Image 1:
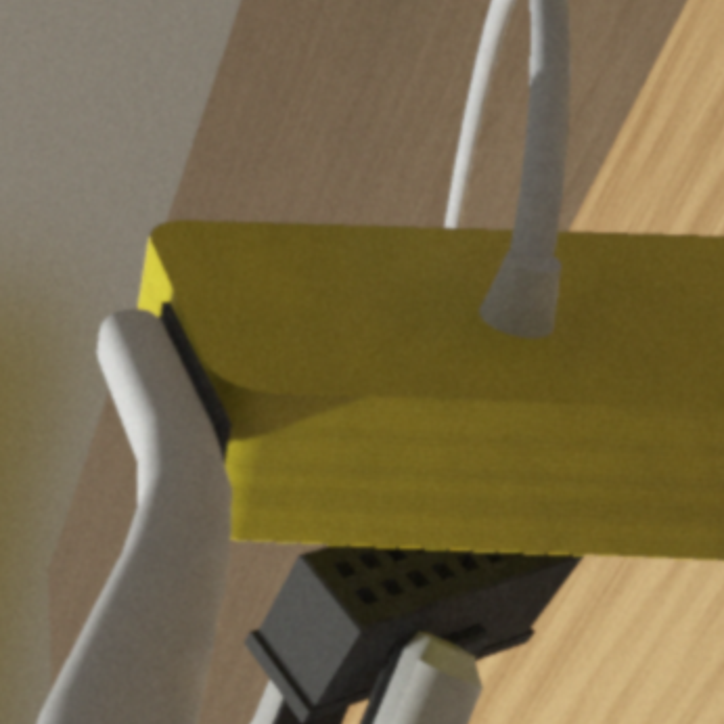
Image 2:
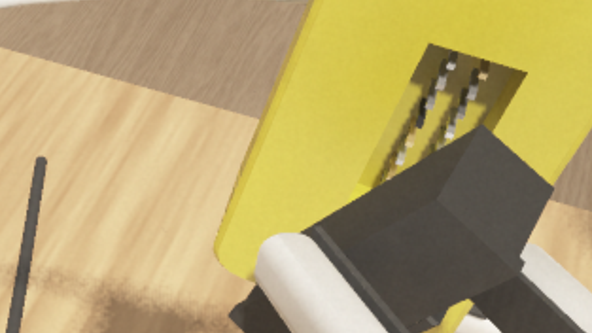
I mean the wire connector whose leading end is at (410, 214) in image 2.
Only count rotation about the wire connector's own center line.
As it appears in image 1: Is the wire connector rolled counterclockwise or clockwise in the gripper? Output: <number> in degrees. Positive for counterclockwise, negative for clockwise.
25.3

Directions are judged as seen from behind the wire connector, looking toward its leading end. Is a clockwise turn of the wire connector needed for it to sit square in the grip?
No

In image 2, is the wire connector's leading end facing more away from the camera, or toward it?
Away
